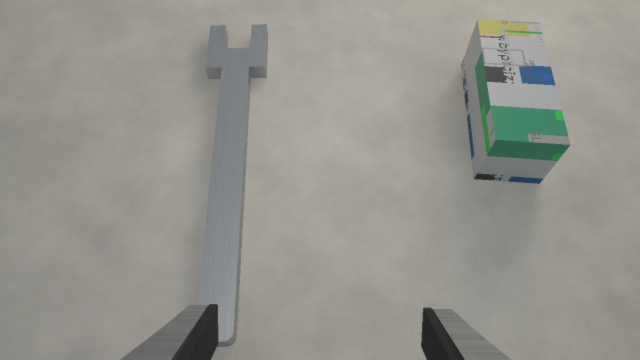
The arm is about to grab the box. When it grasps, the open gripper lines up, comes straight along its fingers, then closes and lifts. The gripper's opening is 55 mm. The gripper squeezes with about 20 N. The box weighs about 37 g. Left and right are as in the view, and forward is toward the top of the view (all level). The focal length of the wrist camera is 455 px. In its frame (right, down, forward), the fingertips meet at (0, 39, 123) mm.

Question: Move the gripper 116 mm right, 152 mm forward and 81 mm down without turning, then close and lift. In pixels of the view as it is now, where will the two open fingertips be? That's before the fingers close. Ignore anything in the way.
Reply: (467, 100) and (559, 101)

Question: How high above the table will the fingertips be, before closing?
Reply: 25 mm

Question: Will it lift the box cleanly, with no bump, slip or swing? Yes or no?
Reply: Yes

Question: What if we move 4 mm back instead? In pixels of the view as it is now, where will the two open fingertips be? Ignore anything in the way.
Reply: (216, 339) and (423, 342)

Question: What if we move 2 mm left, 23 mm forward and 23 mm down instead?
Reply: (233, 270) and (395, 273)

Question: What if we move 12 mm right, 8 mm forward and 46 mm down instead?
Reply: (277, 332) and (427, 335)
